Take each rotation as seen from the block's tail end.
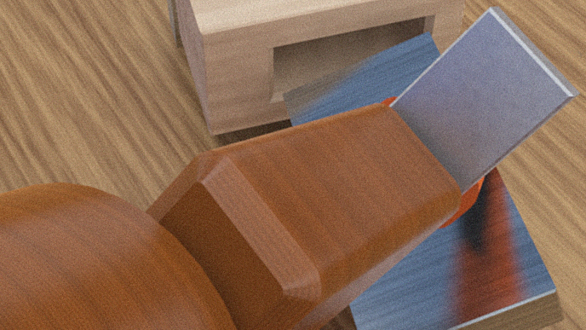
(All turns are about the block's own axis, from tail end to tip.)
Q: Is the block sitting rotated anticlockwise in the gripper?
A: No
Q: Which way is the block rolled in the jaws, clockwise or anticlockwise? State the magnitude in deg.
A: 30 degrees clockwise
